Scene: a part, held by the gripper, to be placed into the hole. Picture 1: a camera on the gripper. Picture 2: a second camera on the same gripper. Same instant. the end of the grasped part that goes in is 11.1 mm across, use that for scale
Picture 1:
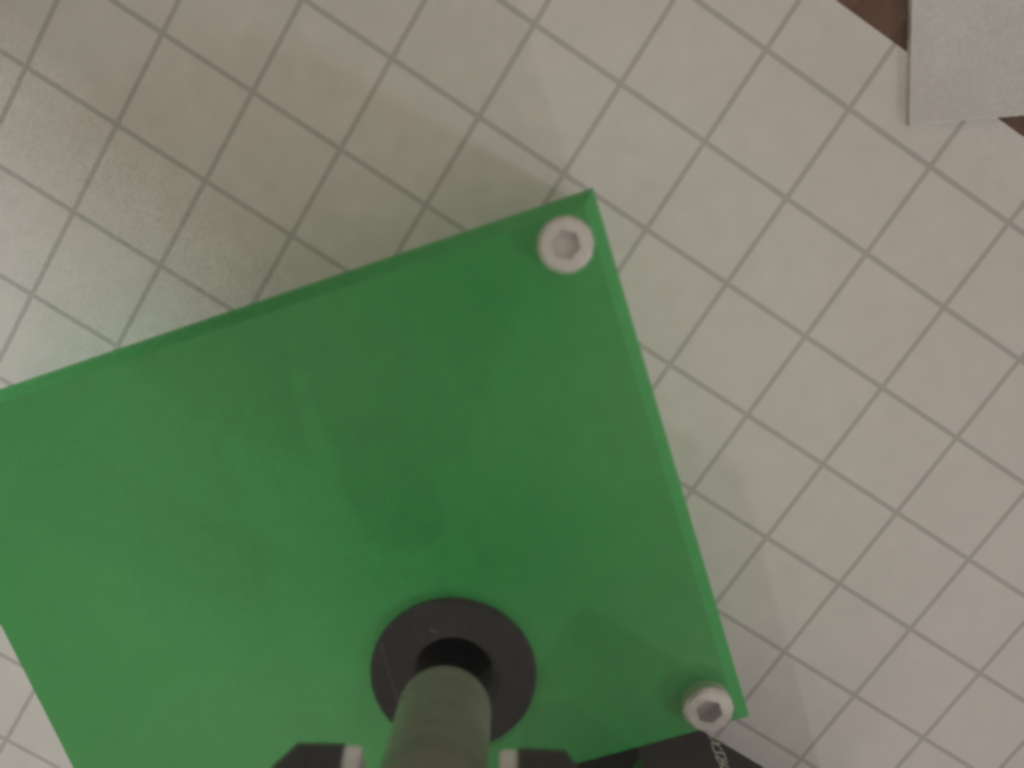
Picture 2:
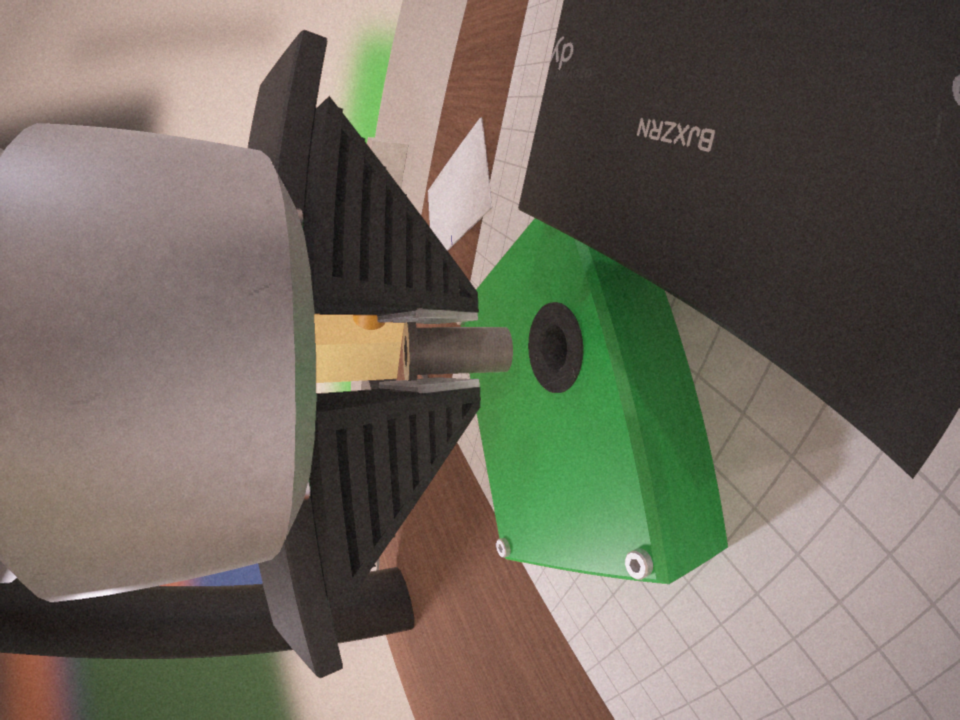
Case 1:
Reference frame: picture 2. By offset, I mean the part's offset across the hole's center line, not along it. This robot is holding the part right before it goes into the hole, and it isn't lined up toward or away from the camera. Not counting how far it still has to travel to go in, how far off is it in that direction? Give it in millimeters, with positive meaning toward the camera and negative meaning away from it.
-3 mm
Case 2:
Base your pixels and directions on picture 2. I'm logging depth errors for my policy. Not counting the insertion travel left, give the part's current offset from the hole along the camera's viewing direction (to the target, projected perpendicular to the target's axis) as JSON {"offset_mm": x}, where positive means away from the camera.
{"offset_mm": 3}
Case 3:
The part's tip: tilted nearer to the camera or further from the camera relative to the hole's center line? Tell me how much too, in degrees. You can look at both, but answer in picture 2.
9 degrees nearer
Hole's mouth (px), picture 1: [452, 678]
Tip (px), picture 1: [444, 711]
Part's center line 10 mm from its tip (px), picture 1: [436, 760]
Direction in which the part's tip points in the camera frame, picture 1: [0.00, -0.03, 1.00]
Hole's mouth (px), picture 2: [551, 347]
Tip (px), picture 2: [505, 349]
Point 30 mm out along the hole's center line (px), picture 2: [438, 352]
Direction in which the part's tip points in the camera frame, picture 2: [0.96, -0.02, 0.27]
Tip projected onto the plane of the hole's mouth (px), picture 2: [543, 347]
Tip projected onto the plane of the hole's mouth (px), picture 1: [453, 655]
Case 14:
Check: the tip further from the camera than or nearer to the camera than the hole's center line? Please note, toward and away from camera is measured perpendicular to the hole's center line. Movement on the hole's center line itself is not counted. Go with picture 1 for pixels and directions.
Nearer
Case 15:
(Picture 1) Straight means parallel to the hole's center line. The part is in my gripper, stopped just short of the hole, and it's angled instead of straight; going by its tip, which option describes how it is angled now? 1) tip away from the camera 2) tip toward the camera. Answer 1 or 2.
1
